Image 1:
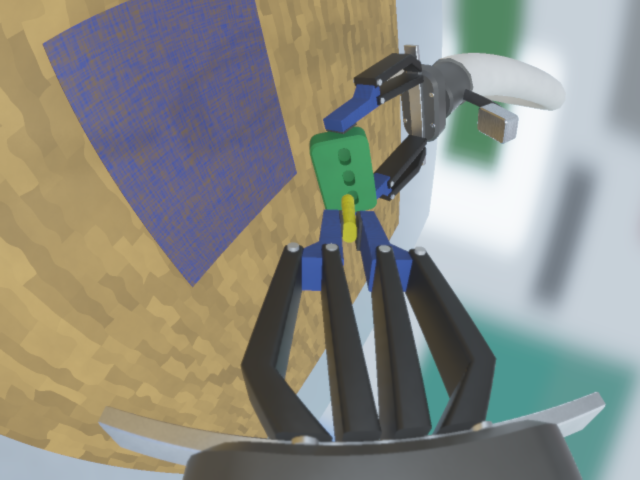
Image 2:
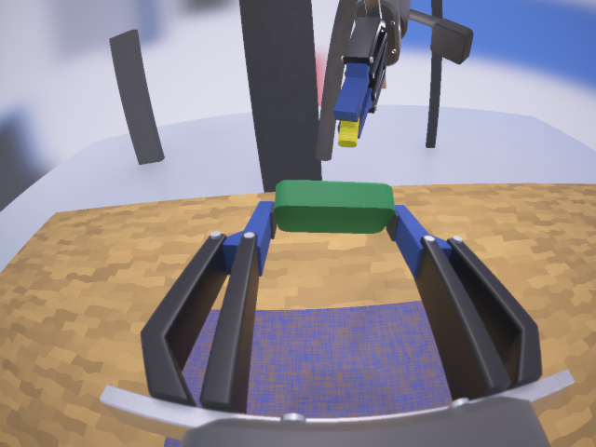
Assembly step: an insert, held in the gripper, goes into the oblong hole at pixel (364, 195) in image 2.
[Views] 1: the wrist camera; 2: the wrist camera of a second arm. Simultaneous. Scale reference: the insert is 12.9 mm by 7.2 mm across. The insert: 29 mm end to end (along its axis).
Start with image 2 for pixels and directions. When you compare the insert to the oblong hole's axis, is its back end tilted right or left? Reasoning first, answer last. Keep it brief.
Leading end at (347, 144)
20 mm back along its center line: (349, 123)
If it were straight, that would be at (345, 121)
The difference has a component of 4.0 px right
At about 1.4 px/mm, that's 4.0 / 1.4 = 2.9 mm
Its back end leans asin(2.9 / 20) = 8° that way, so its leading end points left
Final answer: right
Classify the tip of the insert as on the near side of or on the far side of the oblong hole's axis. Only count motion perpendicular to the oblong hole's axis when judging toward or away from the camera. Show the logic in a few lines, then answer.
Image 2: leading end at (347, 144), oblong hole at (364, 195)
Image 1: leading end at (347, 204), oblong hole at (344, 157)
Let g be the gap along the axis, d the offset away from image 2's camera, and s the offset to the right in image 2
s ≈ -8.6 mm
In image 2 it looks 35.4 mm out along the axis: 0.89 g - 0.45 d - 0.01 s = 35.4
In image 1 it looks -2.7 mm across the axis (right is positive): -0.99 d + 0.17 s = -2.7
Solving: g = 40.3 mm, d = 1.3 mm
Final answer: far side
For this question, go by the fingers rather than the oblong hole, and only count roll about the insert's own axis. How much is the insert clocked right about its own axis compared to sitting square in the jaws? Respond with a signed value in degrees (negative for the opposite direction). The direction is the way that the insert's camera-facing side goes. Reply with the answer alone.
5
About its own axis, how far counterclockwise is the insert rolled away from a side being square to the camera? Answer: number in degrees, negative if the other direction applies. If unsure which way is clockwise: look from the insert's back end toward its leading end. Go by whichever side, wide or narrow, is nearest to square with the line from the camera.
-6
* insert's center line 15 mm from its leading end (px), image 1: (348, 217)
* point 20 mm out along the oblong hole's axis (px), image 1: (347, 173)
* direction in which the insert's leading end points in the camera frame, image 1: [0.02, -0.59, 0.81]
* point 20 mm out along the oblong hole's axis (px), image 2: (362, 167)
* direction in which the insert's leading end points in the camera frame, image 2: [-0.18, 0.90, -0.40]
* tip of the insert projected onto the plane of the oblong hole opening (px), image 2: (350, 197)
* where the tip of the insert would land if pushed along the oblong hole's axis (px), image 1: (342, 168)
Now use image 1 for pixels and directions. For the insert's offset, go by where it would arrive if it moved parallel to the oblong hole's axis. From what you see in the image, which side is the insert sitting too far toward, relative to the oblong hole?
The left
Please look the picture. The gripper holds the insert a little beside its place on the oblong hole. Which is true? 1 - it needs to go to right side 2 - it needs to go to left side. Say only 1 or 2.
1
